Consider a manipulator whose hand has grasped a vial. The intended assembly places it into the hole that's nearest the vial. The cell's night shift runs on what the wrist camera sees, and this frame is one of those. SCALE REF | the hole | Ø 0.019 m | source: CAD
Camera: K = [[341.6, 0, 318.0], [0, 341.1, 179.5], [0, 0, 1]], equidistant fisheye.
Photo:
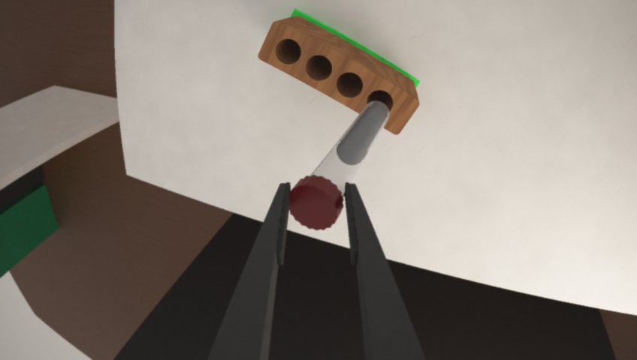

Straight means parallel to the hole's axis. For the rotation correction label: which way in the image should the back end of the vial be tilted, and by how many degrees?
Right, 10°
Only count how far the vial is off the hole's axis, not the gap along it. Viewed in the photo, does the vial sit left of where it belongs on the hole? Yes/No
Yes
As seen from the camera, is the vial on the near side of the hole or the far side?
far
